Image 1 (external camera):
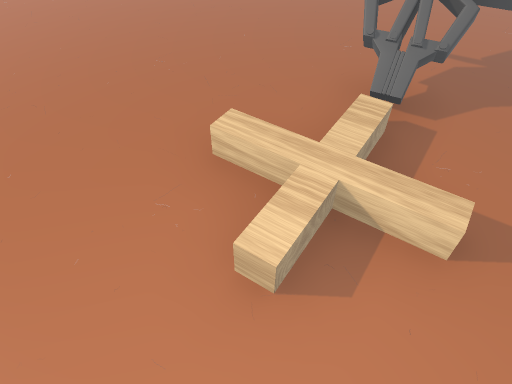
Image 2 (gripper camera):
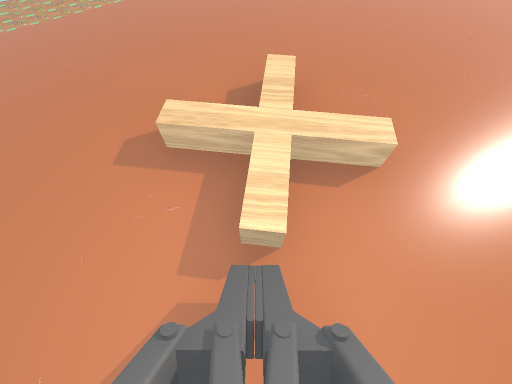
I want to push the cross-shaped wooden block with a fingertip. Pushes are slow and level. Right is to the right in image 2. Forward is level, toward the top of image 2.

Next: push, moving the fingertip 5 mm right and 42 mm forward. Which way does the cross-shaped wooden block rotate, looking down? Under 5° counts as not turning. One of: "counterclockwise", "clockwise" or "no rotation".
no rotation

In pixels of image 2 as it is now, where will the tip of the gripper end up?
(265, 194)

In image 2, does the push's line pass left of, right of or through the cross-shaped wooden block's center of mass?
Through it
